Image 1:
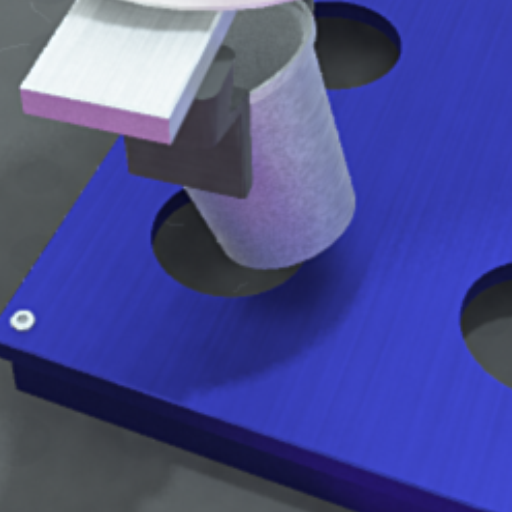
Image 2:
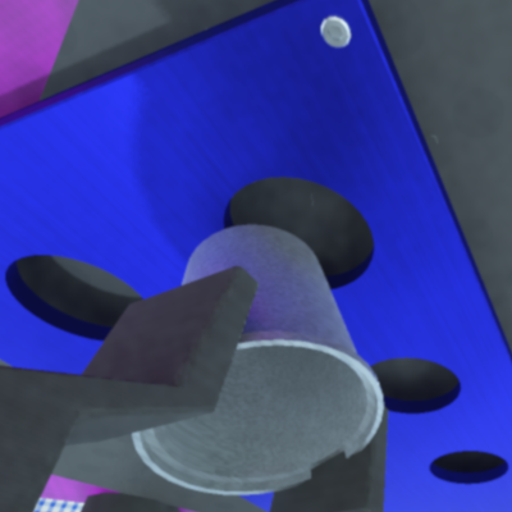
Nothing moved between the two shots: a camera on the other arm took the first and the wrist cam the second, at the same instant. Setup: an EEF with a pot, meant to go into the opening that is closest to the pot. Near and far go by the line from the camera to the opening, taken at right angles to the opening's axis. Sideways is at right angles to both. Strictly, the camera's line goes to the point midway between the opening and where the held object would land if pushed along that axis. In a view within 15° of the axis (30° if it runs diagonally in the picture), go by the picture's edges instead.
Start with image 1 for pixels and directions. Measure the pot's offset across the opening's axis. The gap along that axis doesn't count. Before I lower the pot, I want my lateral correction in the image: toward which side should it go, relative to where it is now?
The left.
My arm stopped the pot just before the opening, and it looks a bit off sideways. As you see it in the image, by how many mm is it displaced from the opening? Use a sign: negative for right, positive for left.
-11.5 mm
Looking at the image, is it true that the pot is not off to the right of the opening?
No
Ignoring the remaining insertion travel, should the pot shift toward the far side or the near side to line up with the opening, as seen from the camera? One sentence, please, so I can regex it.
It should shift toward the far side.
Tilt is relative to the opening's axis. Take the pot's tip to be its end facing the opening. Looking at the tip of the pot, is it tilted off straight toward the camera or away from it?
Toward
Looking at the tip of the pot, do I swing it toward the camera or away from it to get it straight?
Away
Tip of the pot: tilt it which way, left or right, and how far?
19° to the left
